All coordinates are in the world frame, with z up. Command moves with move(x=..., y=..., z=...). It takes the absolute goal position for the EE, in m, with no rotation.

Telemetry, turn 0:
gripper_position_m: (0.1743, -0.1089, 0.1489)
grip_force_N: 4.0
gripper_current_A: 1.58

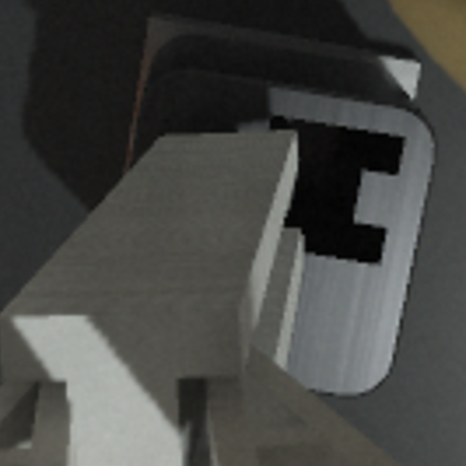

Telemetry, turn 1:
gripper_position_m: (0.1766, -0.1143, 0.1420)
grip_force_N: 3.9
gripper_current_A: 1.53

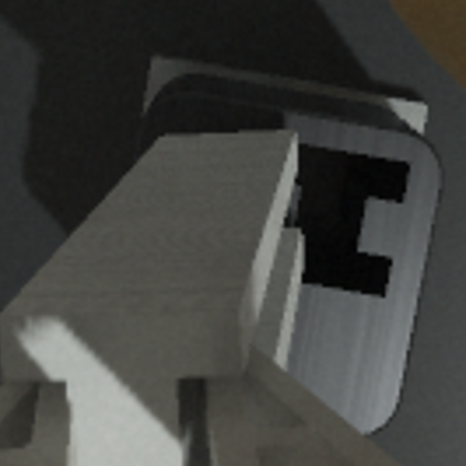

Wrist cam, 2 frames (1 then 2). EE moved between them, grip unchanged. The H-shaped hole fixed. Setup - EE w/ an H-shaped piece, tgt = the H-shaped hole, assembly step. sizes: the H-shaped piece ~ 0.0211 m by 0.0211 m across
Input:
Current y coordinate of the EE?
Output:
-0.1143

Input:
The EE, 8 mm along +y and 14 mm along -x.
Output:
move(x=0.1626, y=-0.1063, z=0.1420)
